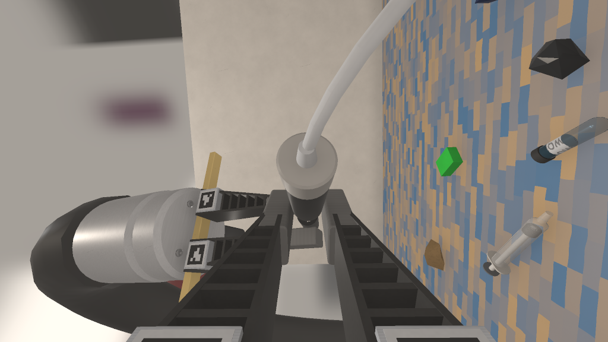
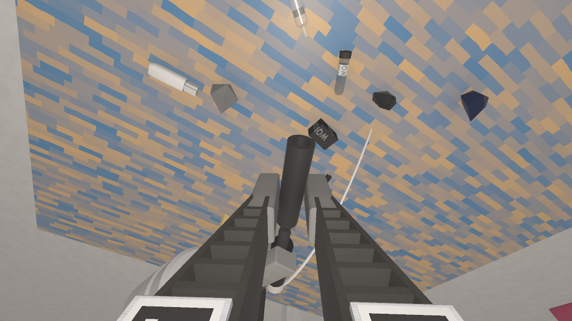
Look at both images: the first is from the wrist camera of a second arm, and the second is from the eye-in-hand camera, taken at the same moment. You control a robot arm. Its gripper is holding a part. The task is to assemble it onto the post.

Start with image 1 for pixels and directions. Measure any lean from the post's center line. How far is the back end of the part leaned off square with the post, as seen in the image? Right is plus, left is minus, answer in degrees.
3.1°
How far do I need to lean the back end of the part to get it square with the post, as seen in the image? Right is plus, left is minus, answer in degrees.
-3.1°
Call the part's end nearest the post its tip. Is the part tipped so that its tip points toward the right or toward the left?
Its tip points toward the left.
